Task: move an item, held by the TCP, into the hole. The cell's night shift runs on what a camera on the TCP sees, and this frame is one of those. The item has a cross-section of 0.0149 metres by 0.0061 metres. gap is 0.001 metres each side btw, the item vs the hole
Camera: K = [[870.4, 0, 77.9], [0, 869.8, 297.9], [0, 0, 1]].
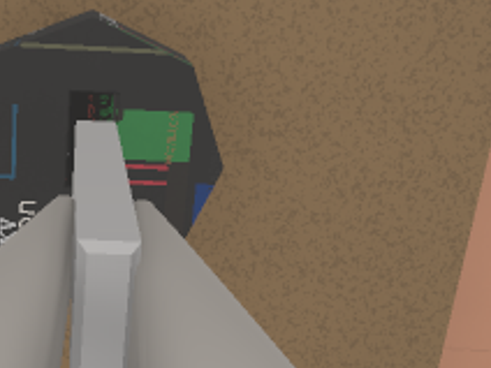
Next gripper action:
It's lined up and straight, so push it straight in.
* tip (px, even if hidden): [93, 167]
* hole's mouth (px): [91, 141]
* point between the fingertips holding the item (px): [100, 248]
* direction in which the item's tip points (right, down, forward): [0.00, -0.39, 0.92]

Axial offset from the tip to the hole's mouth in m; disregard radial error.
Unclear when looking along the axis: about 0.0130 to 0.0300 m. A side view would help.
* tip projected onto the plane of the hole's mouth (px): [91, 140]
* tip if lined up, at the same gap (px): [92, 167]
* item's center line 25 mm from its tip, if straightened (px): [95, 214]
